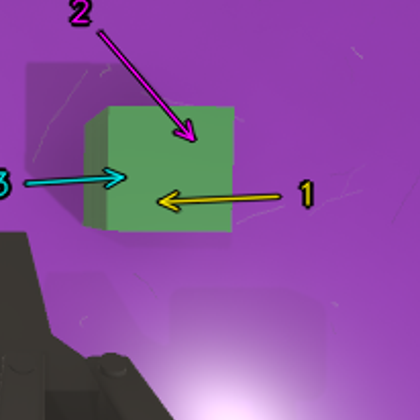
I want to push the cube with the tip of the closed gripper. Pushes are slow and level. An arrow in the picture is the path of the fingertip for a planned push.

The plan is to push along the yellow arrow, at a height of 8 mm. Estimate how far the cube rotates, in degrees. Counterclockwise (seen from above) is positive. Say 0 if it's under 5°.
-23
